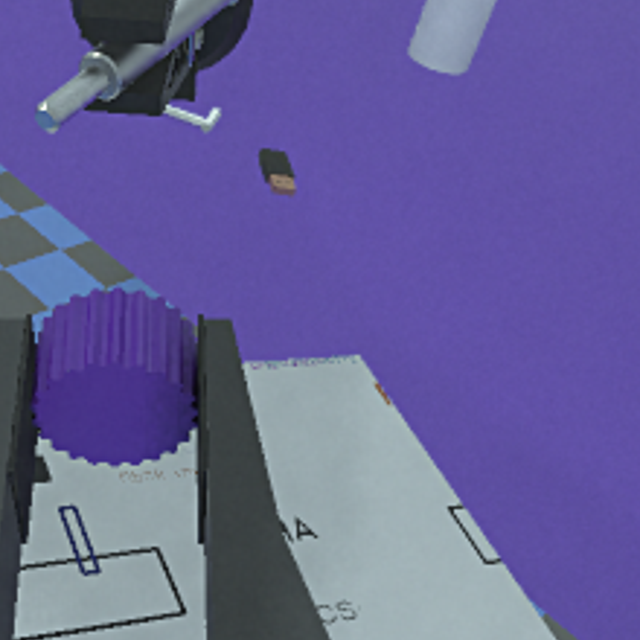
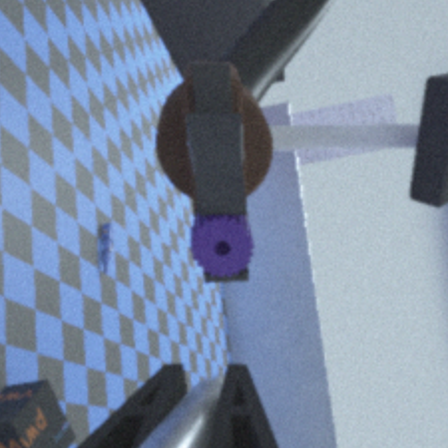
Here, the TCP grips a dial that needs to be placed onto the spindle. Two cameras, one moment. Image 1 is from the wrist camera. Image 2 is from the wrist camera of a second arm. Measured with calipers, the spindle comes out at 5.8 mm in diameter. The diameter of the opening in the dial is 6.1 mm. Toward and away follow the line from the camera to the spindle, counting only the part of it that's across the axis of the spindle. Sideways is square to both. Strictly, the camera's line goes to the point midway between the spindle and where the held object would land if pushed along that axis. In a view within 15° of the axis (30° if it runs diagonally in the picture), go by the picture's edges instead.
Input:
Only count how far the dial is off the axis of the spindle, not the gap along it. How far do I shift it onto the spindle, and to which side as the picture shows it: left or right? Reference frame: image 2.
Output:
3.1 mm to the right

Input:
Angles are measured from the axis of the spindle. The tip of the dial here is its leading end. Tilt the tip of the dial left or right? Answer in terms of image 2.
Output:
Left

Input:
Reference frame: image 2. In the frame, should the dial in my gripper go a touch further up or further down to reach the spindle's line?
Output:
down

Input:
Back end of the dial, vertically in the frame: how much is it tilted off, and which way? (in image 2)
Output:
28°, up

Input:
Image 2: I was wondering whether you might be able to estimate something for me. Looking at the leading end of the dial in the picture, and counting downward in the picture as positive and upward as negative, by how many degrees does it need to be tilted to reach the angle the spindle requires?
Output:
-28°
